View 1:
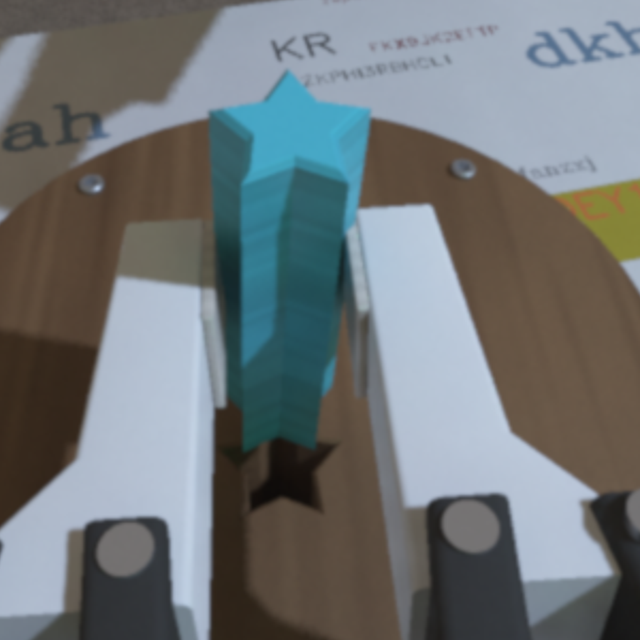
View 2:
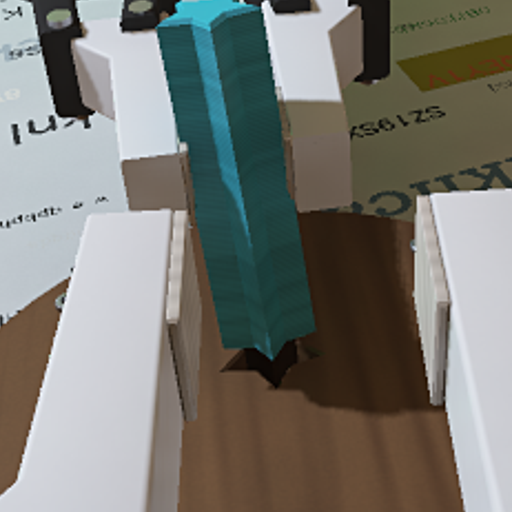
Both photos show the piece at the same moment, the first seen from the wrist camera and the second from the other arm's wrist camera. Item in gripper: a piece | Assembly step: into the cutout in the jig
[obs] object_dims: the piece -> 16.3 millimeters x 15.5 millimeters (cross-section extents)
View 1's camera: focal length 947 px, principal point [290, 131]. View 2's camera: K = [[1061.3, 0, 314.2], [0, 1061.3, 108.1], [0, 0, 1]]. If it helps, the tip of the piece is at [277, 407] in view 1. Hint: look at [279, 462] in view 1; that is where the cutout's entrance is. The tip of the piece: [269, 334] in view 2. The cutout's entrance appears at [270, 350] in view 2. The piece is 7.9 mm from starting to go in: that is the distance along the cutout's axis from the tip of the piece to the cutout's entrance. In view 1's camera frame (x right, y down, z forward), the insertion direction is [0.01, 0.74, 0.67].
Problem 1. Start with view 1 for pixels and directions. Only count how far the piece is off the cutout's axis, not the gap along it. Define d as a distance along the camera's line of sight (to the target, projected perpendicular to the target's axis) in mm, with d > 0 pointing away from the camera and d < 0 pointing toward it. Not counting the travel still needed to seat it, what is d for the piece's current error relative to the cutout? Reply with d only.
4.4

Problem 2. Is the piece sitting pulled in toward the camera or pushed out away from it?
Pushed out away from the camera, 4.4 mm.

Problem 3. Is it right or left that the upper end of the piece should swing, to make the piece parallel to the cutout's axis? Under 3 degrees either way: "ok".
ok

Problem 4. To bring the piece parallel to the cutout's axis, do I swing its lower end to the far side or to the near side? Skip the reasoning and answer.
near side

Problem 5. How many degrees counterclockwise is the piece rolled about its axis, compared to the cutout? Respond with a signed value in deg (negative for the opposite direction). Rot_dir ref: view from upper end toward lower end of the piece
0
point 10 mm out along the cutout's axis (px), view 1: [278, 426]
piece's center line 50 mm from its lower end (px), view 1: [288, 195]
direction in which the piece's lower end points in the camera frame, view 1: [-0.03, 0.67, 0.74]
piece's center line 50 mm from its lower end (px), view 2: [220, 75]
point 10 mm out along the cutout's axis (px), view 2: [265, 309]
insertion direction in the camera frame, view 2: [0.09, 0.86, 0.51]
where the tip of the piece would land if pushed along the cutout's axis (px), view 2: [273, 367]
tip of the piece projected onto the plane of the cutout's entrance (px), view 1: [277, 435]

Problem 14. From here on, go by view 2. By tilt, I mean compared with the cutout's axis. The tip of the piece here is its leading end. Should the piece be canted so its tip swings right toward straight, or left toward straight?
Left

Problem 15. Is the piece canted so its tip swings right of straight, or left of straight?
Right
